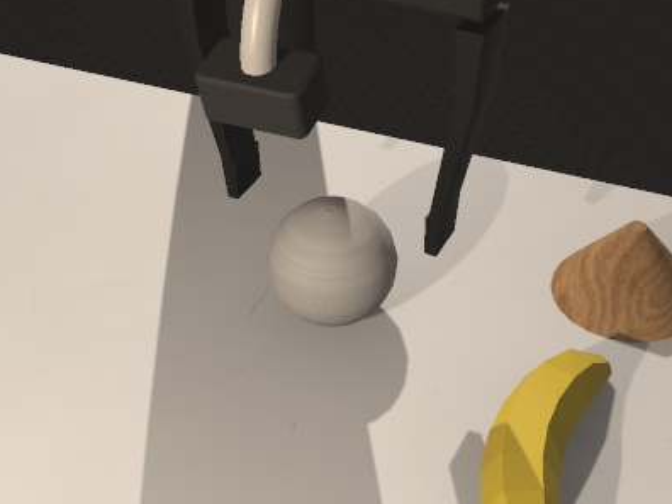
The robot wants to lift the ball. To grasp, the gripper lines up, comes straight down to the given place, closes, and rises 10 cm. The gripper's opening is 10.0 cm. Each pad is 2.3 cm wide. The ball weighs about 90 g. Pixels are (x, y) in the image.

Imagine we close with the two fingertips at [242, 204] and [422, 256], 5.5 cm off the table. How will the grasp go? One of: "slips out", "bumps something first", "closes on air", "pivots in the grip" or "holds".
slips out
